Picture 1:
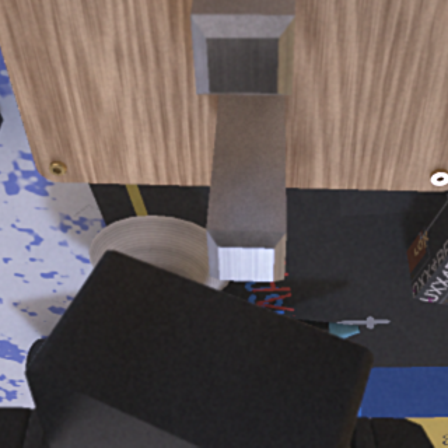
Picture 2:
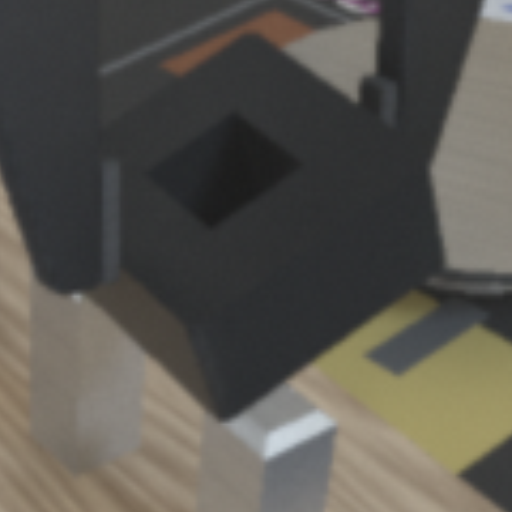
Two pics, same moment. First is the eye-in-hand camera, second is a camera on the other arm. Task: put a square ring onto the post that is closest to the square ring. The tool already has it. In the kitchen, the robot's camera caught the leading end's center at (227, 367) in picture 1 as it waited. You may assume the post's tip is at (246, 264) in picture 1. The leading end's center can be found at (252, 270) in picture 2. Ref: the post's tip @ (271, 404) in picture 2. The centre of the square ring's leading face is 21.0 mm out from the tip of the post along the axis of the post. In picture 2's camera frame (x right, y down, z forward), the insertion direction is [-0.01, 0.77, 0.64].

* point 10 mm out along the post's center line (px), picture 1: (244, 317)
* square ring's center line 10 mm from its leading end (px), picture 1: (198, 430)
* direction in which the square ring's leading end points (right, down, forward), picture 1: [0.41, -0.62, 0.67]
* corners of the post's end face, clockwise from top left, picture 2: (225, 399), (275, 375), (318, 410), (268, 434)
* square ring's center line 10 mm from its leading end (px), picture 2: (237, 218)
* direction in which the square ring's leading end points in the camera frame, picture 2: [0.28, 0.61, 0.74]
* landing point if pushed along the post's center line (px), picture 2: (240, 392)
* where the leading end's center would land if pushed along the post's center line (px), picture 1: (234, 248)
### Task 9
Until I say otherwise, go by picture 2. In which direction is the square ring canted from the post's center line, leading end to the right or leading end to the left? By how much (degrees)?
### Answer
15 degrees right
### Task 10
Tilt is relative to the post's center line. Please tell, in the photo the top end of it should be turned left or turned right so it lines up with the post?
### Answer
right
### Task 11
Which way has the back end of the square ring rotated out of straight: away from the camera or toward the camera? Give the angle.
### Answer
Toward the camera, 13°
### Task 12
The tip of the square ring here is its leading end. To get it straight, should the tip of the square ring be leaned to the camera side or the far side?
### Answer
Lean it 13° to the camera side.
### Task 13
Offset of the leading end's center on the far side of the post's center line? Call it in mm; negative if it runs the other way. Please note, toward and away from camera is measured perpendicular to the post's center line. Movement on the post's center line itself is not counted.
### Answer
1.8
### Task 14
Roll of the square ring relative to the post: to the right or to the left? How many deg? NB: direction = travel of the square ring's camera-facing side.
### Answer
4 degrees left
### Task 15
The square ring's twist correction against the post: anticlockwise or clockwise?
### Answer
The twist correction is anticlockwise.
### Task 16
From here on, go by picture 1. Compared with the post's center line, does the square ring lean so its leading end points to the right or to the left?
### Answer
right
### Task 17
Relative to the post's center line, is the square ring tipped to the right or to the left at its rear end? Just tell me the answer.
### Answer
left
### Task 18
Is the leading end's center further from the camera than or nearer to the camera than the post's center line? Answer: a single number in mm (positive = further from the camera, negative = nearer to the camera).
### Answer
-4.3
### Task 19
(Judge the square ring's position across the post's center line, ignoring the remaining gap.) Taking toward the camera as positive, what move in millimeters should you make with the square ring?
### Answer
-4.3 mm
